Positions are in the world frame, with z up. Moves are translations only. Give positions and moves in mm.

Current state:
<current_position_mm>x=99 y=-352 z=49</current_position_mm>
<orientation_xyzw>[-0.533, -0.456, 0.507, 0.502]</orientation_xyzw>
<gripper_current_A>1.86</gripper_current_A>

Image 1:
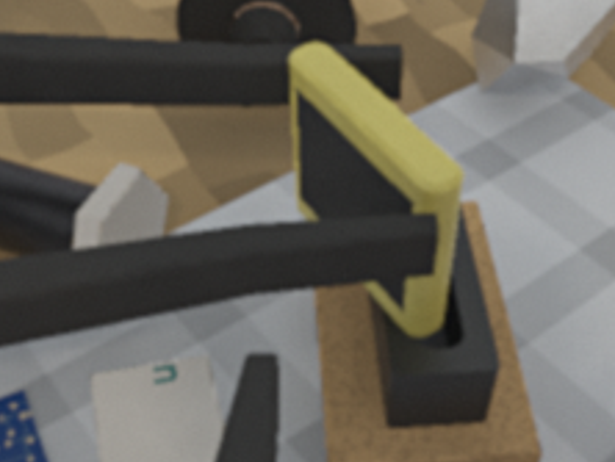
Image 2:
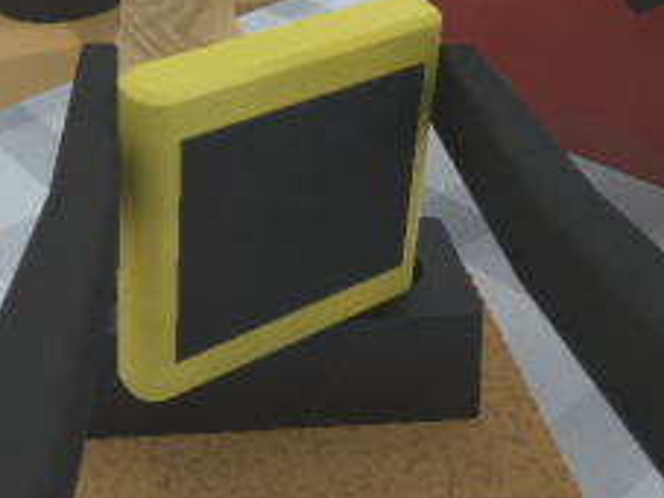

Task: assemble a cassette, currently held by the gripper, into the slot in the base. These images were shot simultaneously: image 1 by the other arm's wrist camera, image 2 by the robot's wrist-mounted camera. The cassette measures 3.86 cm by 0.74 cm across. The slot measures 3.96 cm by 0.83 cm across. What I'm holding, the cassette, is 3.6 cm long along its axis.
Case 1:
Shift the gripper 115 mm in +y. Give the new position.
x=99 y=-237 z=49
